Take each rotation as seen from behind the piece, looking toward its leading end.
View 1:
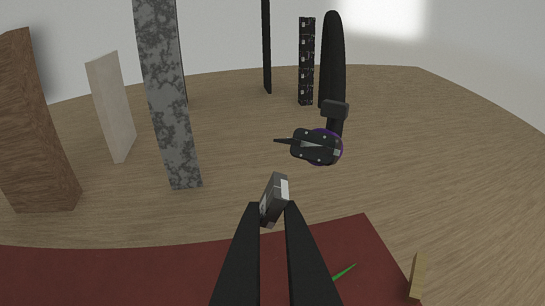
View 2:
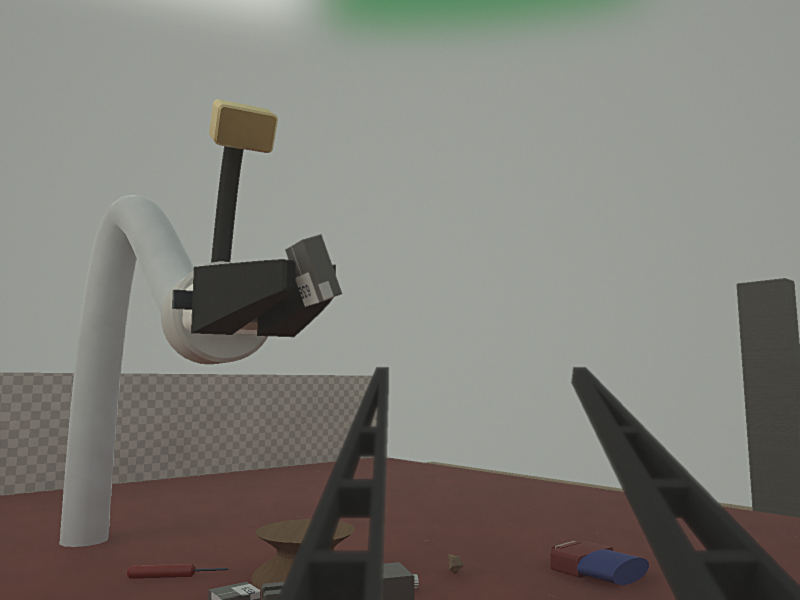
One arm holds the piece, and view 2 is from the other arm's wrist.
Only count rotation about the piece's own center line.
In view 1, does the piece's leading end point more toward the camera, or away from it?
away
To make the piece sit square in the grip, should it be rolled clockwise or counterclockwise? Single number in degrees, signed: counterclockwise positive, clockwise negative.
22
